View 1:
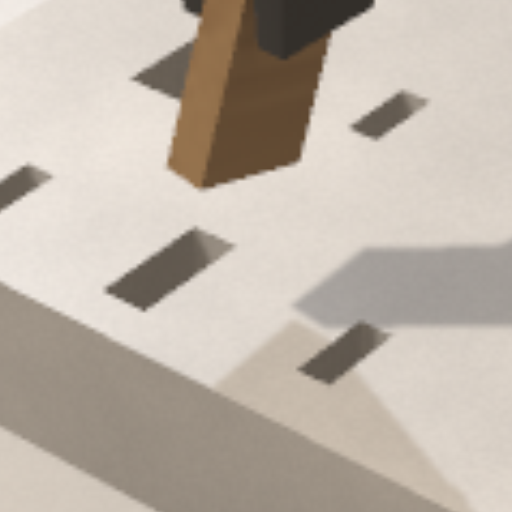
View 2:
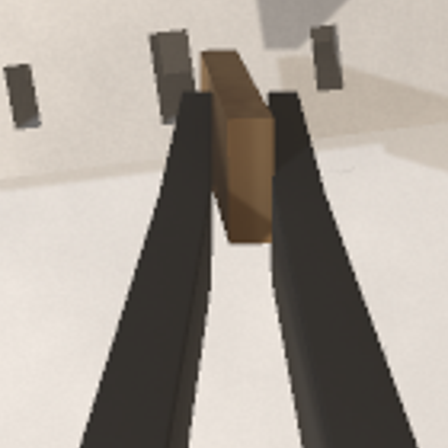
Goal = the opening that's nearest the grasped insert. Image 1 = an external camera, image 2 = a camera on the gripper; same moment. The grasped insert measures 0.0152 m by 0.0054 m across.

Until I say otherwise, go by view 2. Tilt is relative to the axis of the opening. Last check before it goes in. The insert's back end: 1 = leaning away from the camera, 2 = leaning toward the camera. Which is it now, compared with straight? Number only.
2
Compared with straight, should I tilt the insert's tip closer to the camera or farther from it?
Closer to the camera.
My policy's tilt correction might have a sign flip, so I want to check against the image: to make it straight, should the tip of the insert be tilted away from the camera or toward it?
The tip should be tilted toward the camera.
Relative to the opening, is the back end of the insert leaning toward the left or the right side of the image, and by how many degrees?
Toward the right side, 4 degrees
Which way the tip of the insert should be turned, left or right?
It should be turned to the right.
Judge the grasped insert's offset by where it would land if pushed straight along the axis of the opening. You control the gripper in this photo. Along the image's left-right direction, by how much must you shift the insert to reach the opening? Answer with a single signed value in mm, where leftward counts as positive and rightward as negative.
+7 mm
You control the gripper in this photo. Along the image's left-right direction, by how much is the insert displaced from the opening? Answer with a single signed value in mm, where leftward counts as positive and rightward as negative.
-7 mm
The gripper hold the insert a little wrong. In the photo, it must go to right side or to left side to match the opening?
Left side
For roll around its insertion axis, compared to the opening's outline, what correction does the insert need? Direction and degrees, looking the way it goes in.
Counterclockwise 7°
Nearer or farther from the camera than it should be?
nearer
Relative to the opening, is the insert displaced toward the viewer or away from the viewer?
Toward the viewer
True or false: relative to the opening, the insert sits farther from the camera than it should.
False
